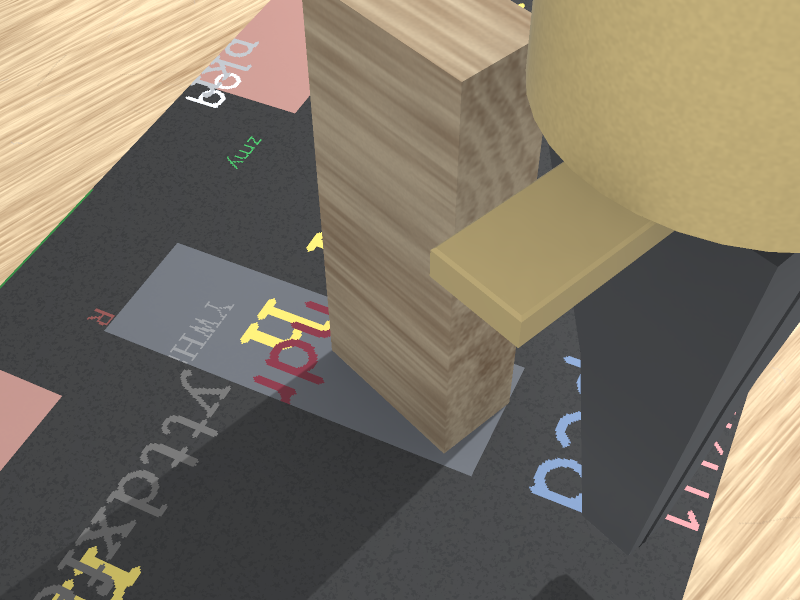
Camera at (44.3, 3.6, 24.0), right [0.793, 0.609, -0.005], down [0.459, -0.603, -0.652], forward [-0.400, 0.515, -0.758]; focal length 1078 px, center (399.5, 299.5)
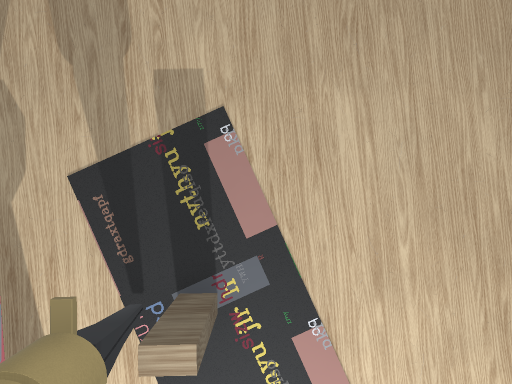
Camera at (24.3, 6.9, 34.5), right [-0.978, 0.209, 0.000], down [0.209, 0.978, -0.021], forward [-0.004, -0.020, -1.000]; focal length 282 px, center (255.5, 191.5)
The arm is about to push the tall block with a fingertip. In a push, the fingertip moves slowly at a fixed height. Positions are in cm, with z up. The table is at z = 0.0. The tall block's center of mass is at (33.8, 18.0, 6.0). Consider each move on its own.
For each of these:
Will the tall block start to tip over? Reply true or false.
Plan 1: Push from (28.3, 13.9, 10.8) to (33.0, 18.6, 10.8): true
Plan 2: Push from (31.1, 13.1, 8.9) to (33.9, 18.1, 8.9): true
